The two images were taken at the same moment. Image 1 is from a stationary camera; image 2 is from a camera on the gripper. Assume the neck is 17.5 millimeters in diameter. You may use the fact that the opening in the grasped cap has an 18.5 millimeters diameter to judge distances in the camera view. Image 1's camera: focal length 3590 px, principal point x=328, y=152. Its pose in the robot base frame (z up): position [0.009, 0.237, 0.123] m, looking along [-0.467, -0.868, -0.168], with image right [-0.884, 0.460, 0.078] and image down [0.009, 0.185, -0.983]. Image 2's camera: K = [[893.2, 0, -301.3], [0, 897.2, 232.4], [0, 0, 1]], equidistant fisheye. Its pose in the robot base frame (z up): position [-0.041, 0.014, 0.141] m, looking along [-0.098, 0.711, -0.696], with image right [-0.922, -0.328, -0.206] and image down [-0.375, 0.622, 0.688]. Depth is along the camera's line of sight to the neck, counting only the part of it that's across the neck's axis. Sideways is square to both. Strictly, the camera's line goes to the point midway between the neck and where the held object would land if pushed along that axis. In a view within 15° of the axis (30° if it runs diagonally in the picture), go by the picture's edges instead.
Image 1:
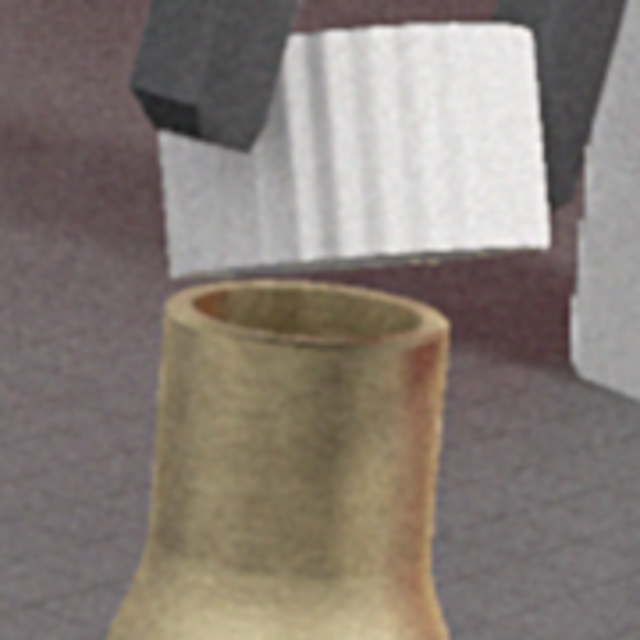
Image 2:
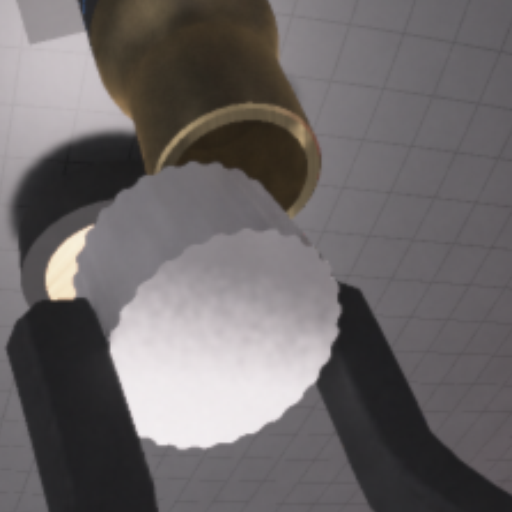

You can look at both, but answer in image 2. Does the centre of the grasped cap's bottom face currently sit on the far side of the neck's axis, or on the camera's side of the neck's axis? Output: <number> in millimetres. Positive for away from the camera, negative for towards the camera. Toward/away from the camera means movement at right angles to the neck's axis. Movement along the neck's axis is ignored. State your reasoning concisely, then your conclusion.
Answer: Image 2: leading end at x=182, y=270, neck at x=239, y=181
Image 1: leading end at x=359, y=261, neck at x=307, y=311
Let g be the gap along the axis, d the offset away from image 2's camera, and s the offset to the right in image 2
s ≈ -7.8 mm
In image 2 it looks 5.9 mm out along the axis: 0.69 g + 0.72 d + 0.05 s = 5.9
In image 1 it looks 3.2 mm out along the axis: 0.98 g - 0.03 d + 0.21 s = 3.2
Solving: g = 5.1 mm, d = 3.9 mm
Answer: 3.9

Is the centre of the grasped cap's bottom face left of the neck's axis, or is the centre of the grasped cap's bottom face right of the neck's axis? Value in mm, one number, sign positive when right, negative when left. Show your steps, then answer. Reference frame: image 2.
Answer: Leading end at x=182, y=270, neck at x=239, y=181
Gap along the axis ≈ 5.0 mm
Pushed straight on, it lands at x=173, y=233
Its miss has a component of 77.7 px left
Scale that way ≈ 9.92 px/mm
Offset = 77.7 / 9.92 = 7.8 mm
Answer: -7.8

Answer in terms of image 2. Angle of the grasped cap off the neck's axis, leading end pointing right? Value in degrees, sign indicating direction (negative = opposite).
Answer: -12

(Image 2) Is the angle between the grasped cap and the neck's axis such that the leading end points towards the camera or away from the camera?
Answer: away
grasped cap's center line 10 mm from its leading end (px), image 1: x=345, y=92
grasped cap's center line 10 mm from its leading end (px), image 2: x=217, y=330
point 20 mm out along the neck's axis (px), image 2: x=290, y=347
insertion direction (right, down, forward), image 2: [0.21, -0.69, 0.70]
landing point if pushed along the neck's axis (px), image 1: x=352, y=344
